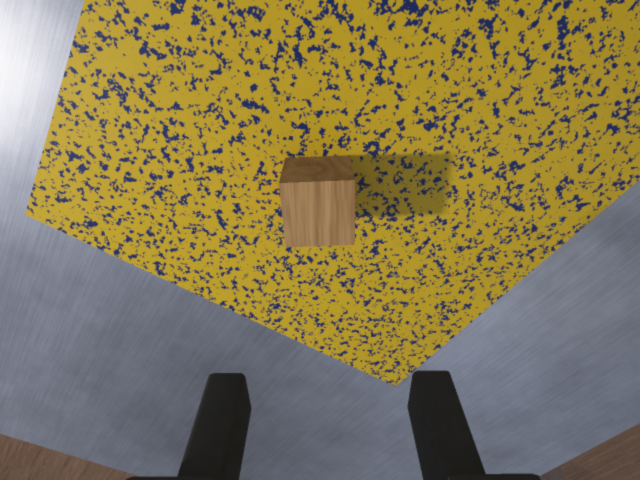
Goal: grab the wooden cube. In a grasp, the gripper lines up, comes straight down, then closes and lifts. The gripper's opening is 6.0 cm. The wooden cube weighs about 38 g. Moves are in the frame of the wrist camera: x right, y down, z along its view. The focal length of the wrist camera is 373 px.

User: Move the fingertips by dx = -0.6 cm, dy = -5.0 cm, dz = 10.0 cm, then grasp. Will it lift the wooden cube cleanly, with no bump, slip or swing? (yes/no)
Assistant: no
